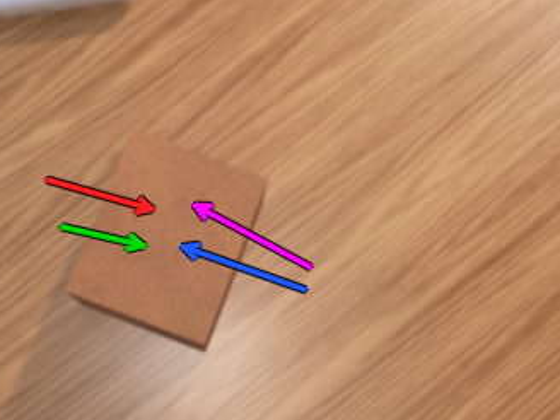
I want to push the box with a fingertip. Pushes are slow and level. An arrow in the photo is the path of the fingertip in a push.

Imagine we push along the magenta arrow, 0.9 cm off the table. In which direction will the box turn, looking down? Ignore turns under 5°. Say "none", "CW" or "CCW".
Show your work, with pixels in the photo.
The push goes from [309, 266] to [195, 205].
In the photo, it goes mostly left.
The center of mass is at [170, 244]. Projected to the push's height, it's at [172, 251].
The push's line passes above the center of mass.
Pushing left, above the center of mass, turns it counterclockwise.
Answer: CCW
